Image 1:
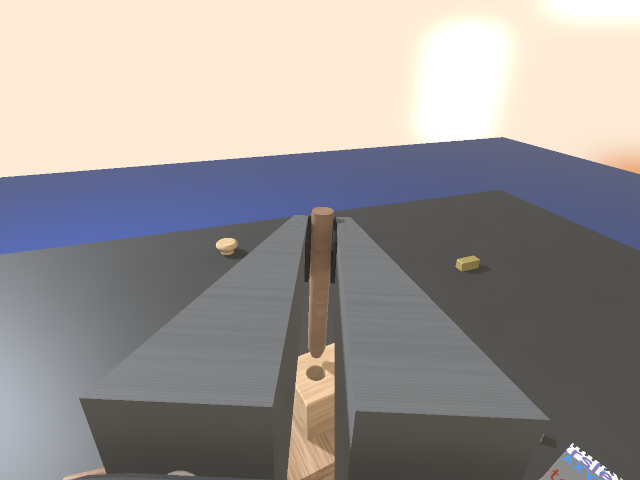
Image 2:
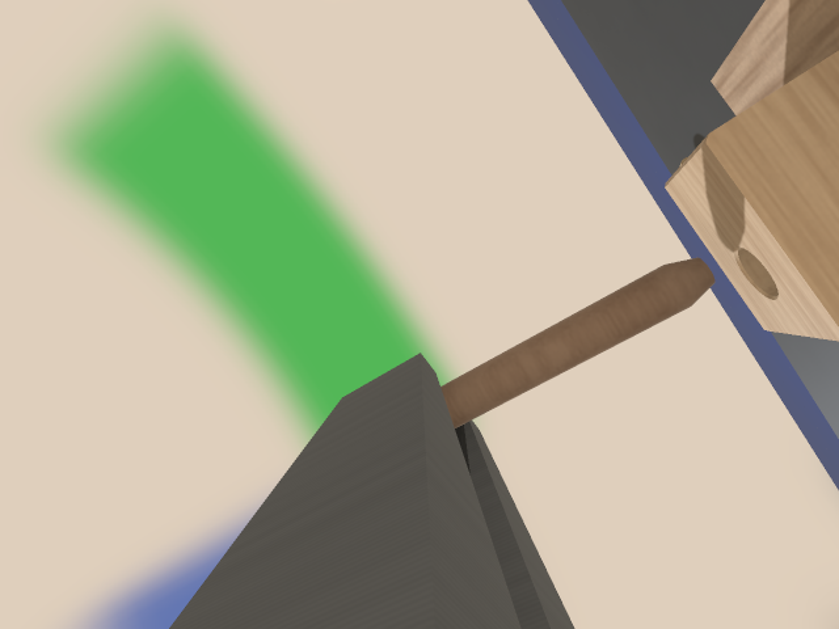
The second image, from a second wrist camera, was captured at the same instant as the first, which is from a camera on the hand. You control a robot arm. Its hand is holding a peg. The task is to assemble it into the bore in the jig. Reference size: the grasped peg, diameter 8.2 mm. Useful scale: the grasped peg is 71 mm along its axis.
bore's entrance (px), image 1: (316, 372)
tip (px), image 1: (316, 354)
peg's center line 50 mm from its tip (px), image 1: (320, 260)
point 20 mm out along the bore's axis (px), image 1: (316, 338)
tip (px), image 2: (705, 270)
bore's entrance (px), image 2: (755, 273)
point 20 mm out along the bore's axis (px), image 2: (631, 341)
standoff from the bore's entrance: 4 mm
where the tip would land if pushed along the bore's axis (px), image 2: (727, 257)
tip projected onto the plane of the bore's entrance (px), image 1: (316, 360)
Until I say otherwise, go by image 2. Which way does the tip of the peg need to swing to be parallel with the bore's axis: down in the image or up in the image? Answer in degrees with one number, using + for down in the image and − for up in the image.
-2
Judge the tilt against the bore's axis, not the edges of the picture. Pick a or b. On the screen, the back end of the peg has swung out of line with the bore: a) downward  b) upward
b
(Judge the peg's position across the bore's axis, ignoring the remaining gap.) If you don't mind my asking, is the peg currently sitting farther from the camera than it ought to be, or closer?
farther
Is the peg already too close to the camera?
No
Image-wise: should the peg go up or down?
Down
